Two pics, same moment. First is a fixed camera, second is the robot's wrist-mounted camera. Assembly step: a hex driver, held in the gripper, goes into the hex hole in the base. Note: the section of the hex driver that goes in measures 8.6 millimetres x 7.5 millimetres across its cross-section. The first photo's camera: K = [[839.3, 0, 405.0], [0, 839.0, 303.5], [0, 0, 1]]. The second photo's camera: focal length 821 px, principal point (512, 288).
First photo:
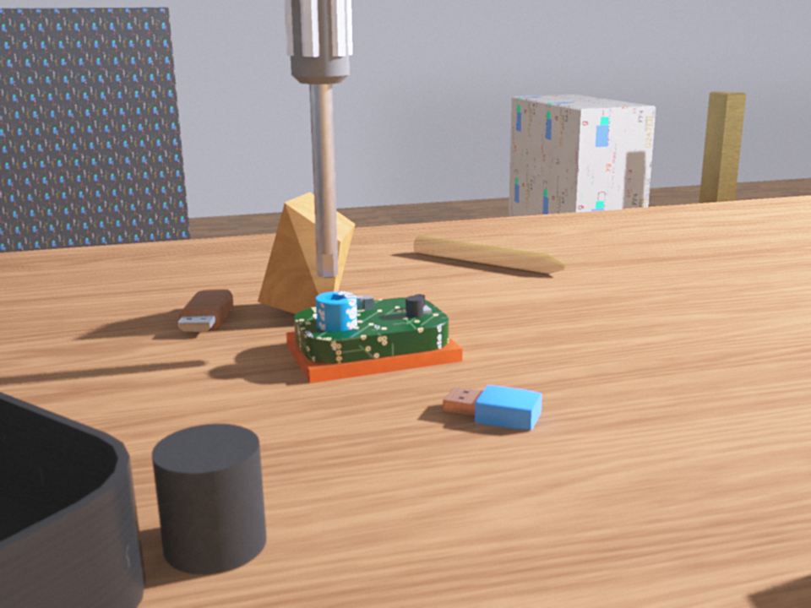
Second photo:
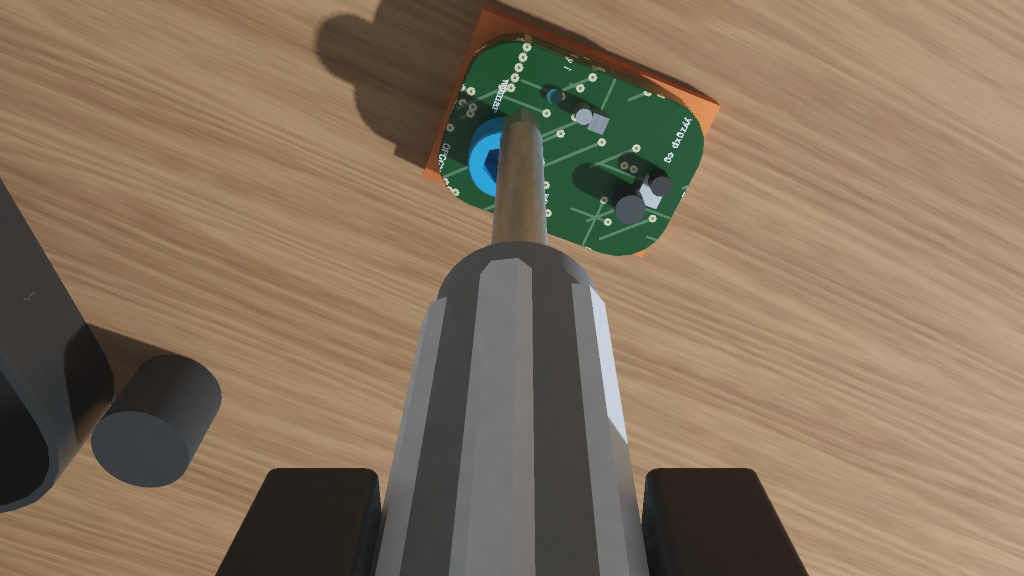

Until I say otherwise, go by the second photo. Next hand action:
Roll the hex driver 21 deg clockwise, as seen from its back end. Move the hex driver 4.0 mm left and 10.9 mm away from the camera. Then push it straight in.

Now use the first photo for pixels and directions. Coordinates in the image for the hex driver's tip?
(327, 275)

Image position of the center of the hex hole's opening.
(335, 297)

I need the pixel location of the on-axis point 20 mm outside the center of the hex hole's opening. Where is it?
(333, 247)

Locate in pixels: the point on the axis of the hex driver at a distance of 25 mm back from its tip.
(325, 214)

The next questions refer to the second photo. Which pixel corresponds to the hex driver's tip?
(521, 126)

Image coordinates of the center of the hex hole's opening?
(502, 165)

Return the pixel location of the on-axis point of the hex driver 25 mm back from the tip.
(520, 168)

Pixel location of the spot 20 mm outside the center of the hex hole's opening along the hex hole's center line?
(500, 198)

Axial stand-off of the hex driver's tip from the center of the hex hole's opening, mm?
5.8 mm

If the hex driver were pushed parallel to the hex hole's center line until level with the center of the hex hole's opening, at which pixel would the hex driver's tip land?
(521, 118)

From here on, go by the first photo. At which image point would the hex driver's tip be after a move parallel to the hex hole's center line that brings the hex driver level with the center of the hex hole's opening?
(328, 289)

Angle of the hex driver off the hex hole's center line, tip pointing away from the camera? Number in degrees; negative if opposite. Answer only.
1

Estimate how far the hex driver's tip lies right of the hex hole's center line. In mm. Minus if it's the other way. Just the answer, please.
-2.8
